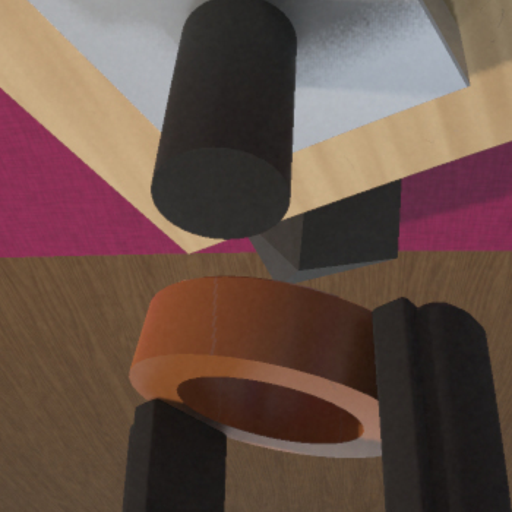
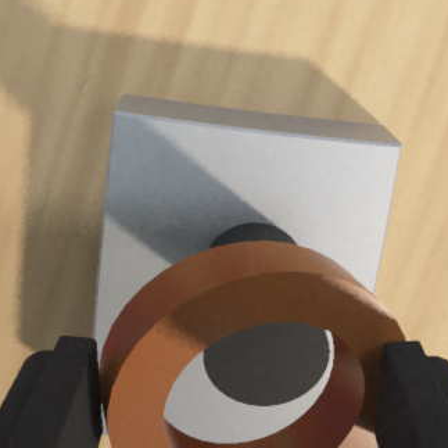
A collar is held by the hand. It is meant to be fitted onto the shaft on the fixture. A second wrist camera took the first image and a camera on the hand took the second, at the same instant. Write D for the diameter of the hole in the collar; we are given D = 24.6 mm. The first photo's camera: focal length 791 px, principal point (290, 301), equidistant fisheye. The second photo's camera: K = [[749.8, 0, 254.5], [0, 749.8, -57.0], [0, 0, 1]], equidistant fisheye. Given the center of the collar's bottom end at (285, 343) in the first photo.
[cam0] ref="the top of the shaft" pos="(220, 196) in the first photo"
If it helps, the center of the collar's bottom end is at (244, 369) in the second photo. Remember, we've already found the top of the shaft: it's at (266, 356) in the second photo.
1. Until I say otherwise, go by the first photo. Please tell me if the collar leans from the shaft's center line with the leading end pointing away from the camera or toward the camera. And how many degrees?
toward, 9.2°

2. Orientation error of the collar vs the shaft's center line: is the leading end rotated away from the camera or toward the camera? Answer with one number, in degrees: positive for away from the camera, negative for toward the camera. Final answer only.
-9.2
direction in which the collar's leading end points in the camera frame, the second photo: [-0.28, 0.01, 0.96]

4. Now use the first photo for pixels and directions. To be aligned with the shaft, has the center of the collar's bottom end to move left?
yes

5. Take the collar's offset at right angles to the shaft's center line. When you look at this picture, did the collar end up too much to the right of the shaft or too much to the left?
right
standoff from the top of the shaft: 20.6 mm
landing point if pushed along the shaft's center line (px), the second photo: (238, 300)

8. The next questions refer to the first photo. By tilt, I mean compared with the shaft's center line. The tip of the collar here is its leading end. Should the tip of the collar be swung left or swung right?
It should be swung left.
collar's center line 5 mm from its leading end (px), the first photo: (277, 377)
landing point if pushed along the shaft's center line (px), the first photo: (290, 222)
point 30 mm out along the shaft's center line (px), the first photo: (200, 384)

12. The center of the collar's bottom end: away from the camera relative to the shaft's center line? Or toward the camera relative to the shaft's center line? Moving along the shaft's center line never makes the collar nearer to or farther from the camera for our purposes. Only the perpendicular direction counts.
away

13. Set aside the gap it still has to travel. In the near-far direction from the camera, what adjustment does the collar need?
Move it nearer the camera.
